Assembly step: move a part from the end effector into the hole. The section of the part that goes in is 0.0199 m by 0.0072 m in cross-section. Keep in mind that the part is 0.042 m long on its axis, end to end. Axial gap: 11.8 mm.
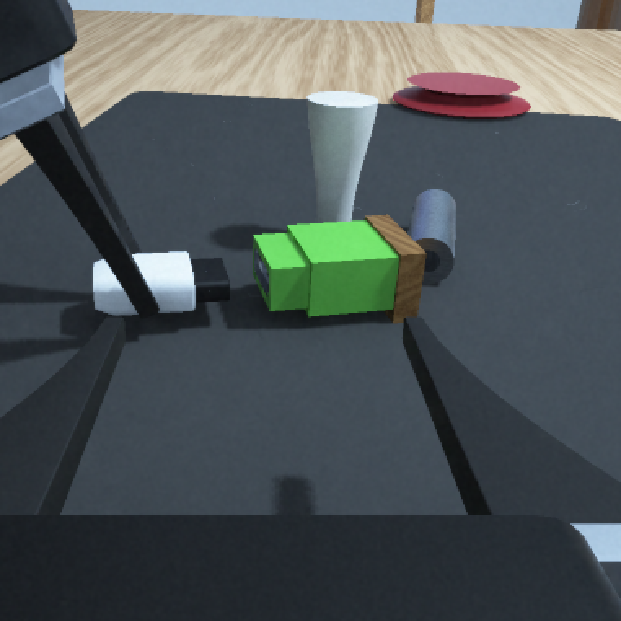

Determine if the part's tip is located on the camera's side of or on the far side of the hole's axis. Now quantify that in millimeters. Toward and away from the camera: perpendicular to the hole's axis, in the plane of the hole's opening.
Can't tell exactly from this view: somewhere between 3 mm to the camera's side and 8 mm to the far side. A closer look or another angle would help.
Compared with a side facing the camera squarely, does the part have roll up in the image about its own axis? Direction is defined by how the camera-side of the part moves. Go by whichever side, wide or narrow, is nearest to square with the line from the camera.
no
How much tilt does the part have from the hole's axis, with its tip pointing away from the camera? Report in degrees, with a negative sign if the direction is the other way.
-2
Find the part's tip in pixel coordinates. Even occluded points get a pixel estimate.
(225, 278)
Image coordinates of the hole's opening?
(261, 271)
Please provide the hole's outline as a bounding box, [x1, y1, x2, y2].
[254, 250, 268, 294]
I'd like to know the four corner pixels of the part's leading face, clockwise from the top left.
(221, 255), (230, 282), (230, 302), (221, 275)
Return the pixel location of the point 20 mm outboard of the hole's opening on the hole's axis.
(200, 276)
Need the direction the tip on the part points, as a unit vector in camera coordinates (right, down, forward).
[0.98, -0.06, 0.18]
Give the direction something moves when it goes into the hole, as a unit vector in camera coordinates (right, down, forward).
[0.98, -0.08, 0.20]
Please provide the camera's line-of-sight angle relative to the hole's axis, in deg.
78°
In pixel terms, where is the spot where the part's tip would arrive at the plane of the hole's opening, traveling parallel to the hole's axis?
(261, 275)
